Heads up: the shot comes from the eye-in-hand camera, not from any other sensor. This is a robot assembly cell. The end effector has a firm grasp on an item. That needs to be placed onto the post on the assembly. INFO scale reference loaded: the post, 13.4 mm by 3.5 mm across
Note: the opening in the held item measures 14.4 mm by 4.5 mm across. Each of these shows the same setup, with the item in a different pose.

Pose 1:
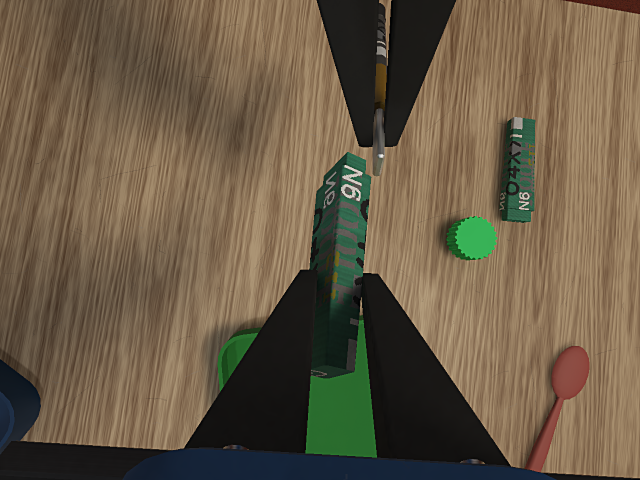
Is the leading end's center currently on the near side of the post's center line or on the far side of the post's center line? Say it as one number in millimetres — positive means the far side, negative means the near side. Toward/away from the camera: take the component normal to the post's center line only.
-3.0

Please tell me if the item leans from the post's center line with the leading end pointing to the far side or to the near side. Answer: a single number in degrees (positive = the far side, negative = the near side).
-1

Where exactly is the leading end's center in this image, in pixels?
[344, 168]

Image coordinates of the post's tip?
[378, 167]

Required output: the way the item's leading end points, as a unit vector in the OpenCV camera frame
[0.10, -0.87, 0.48]

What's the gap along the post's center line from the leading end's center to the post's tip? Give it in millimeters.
2.8 mm

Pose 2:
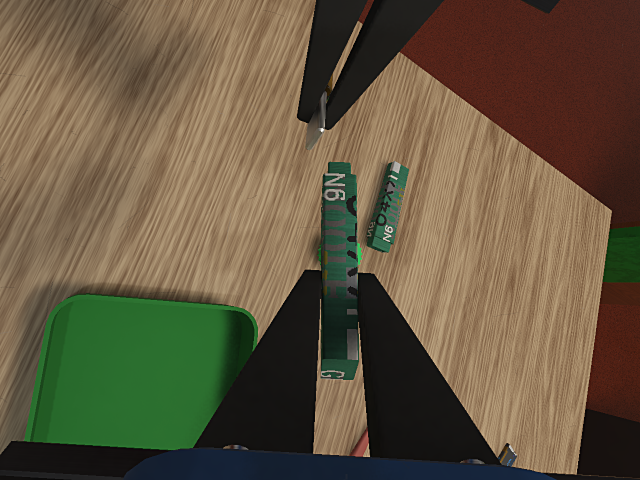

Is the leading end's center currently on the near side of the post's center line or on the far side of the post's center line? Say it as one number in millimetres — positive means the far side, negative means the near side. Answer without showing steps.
5.8

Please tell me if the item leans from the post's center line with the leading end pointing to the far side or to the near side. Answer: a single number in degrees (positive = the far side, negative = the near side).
1

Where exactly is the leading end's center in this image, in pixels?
[338, 178]

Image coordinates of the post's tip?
[314, 140]

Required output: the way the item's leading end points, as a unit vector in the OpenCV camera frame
[0.02, -0.81, 0.59]

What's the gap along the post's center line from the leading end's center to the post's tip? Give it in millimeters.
15.2 mm

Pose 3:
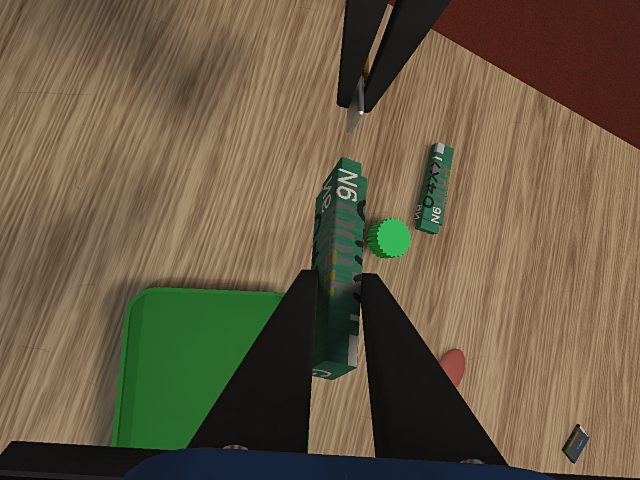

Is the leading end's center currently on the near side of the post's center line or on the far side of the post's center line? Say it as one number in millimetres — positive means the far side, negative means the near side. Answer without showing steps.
2.0

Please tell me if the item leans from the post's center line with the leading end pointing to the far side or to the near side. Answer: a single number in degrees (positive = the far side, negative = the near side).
-1

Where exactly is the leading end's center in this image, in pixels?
[341, 174]

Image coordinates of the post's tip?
[354, 124]

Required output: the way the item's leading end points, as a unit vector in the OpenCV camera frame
[0.07, -0.83, 0.55]

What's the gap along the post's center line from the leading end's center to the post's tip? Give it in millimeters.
27.9 mm

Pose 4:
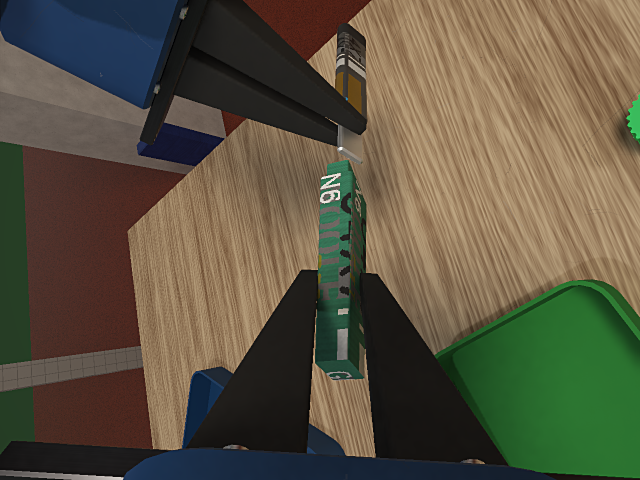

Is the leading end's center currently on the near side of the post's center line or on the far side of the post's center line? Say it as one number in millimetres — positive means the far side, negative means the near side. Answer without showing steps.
-1.8

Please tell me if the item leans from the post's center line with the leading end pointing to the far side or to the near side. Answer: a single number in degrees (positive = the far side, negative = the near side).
0

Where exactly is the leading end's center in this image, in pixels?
[344, 177]

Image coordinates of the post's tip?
[350, 157]

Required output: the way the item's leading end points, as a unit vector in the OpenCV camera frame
[0.05, -0.81, 0.58]

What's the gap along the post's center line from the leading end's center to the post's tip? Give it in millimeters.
13.6 mm

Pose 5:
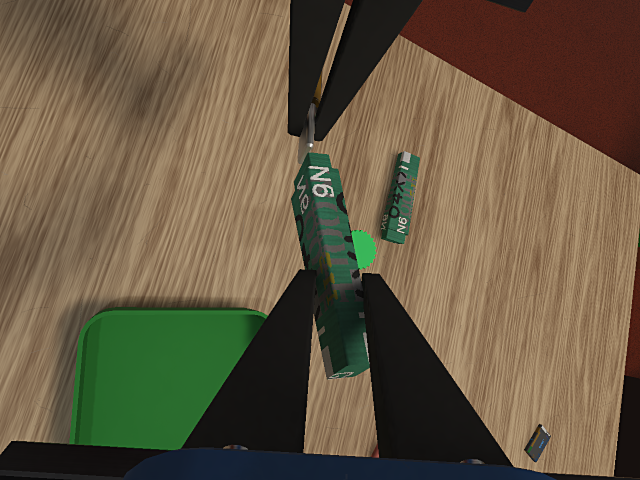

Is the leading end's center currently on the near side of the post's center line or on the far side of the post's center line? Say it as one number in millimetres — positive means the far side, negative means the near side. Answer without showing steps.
-7.3

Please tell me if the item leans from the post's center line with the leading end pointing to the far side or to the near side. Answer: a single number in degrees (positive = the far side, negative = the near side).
-3

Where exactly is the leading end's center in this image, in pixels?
[310, 168]

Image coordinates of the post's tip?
[305, 155]

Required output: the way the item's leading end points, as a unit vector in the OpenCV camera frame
[-0.17, -0.87, 0.47]

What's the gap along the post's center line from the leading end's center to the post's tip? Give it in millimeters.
13.7 mm

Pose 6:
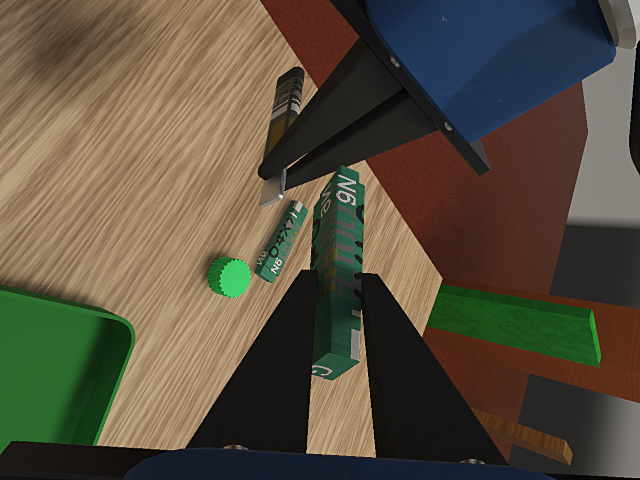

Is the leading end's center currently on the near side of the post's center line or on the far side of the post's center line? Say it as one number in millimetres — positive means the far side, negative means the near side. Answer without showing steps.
-19.0

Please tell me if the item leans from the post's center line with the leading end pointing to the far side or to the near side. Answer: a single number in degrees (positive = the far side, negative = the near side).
3

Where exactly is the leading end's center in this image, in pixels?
[339, 183]

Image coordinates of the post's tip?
[270, 202]

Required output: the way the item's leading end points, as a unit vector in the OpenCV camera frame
[0.06, -0.77, 0.64]

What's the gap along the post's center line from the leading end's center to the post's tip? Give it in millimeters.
2.2 mm

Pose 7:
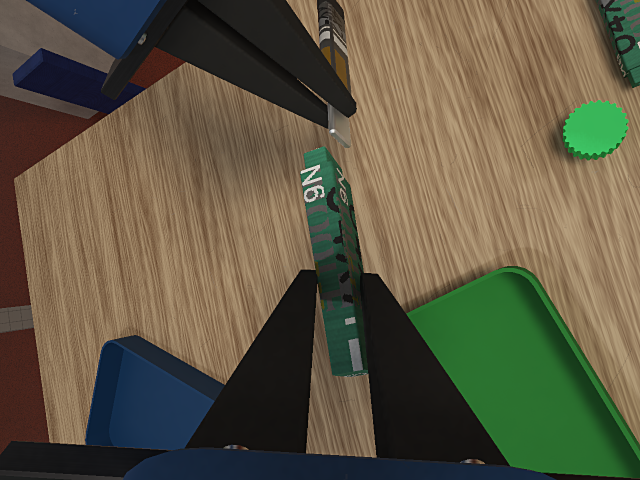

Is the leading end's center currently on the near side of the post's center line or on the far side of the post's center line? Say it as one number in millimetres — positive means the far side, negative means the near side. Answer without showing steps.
-7.5

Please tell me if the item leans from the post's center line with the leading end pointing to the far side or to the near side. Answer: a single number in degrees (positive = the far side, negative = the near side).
-7

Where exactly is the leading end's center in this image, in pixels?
[323, 161]

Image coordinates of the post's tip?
[340, 140]

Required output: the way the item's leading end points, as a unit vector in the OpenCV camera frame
[-0.13, -0.91, 0.39]

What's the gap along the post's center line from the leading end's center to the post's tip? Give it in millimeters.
17.4 mm

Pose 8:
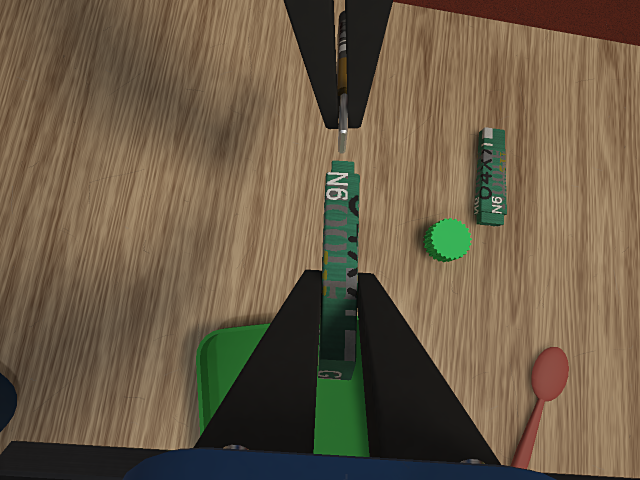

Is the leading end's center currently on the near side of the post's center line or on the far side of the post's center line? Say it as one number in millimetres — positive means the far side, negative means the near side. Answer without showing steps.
0.0

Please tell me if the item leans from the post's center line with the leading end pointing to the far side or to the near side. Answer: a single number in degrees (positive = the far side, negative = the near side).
0

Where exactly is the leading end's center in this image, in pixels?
[341, 177]

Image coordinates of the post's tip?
[342, 143]

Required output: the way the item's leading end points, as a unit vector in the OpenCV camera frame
[0.05, -0.81, 0.58]

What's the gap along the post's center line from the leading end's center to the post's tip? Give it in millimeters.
20.1 mm
